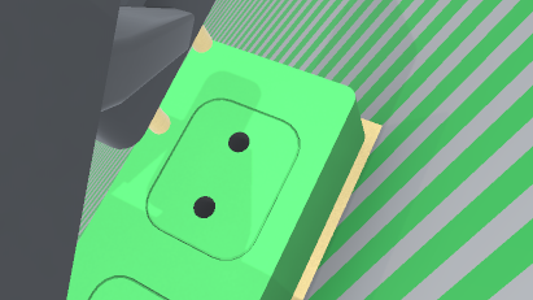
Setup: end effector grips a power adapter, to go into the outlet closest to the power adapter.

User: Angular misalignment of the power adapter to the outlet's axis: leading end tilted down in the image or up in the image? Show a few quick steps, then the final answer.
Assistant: Leading end at (182, 83)
10 mm back along its center line: (166, 64)
If it were straight, that would be at (167, 59)
The difference has a component of 4.4 px down in the image
At about 4.43 px/mm, that's 4.4 / 4.43 = 1.0 mm
Its rear end leans asin(1.0 / 10) = 6° that way, so its leading end points up in the image
=> Up
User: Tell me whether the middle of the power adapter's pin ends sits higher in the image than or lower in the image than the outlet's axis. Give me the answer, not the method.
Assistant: Higher
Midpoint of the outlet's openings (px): (221, 174)
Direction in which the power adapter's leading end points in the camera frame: [0.32, 0.45, 0.83]
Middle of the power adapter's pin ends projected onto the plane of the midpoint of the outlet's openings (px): (236, 168)
